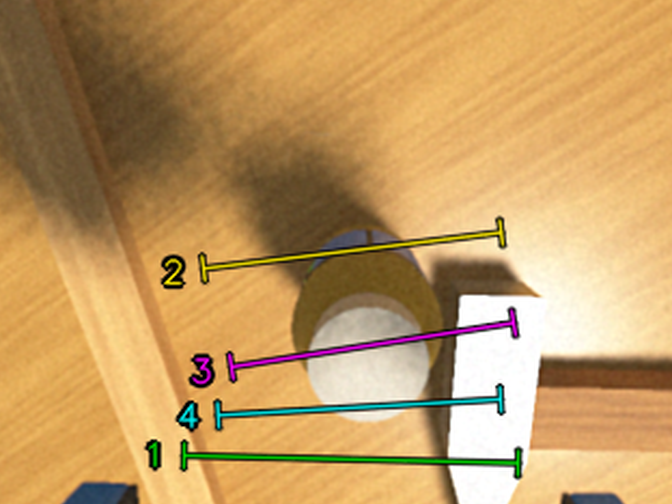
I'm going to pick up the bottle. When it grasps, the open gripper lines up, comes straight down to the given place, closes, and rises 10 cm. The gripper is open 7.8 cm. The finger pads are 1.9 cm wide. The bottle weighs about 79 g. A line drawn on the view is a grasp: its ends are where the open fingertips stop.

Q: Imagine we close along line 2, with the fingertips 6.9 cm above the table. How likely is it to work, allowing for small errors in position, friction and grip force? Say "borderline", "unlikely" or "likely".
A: unlikely
